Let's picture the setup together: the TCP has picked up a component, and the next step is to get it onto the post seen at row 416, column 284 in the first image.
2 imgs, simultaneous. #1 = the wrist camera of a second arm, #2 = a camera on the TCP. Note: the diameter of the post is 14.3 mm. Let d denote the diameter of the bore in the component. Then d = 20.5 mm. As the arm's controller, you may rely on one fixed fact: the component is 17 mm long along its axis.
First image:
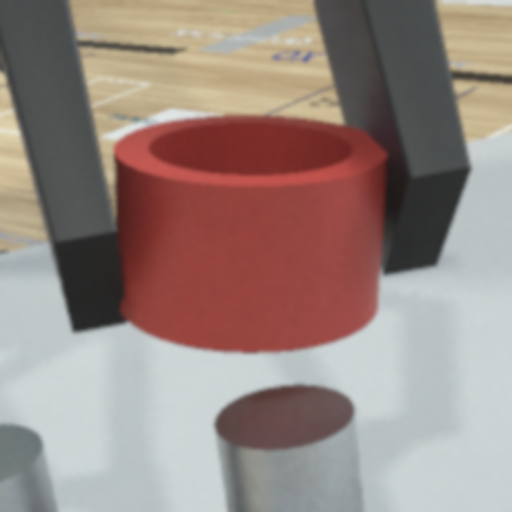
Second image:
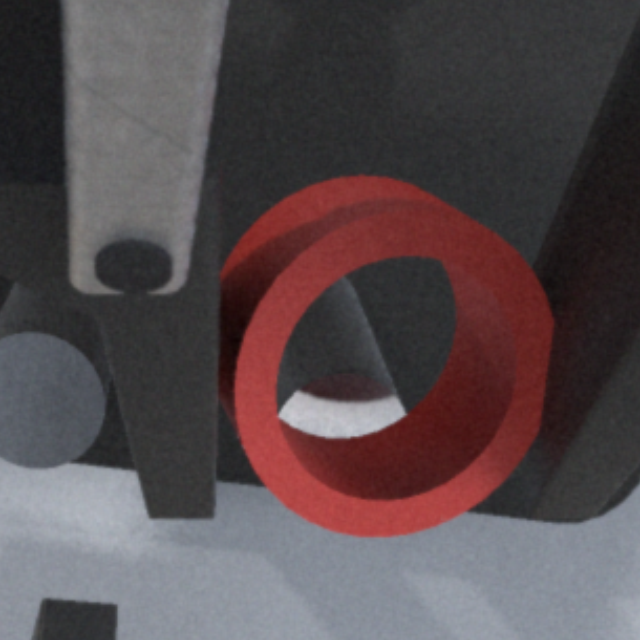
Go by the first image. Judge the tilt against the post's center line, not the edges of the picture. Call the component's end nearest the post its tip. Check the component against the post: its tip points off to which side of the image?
Left

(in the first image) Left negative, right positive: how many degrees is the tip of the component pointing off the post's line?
-8°

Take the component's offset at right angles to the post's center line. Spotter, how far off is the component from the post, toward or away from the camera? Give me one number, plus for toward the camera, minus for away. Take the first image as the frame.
-13 mm

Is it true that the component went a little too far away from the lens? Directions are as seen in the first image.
Yes

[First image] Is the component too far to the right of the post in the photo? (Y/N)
N

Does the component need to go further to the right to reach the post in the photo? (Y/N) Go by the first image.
Y

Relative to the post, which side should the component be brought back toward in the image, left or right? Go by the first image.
Right
